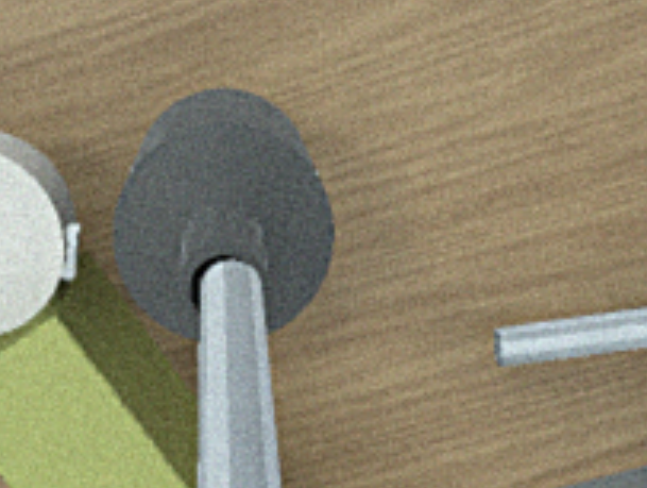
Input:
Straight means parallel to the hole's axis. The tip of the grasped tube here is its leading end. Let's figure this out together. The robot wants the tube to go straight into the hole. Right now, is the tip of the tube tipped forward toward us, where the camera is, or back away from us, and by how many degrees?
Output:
Forward toward us, 9 degrees.

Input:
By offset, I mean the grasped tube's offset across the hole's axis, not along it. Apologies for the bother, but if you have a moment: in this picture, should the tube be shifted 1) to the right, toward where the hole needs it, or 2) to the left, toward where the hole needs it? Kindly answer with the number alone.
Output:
2

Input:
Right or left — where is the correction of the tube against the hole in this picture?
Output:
Left
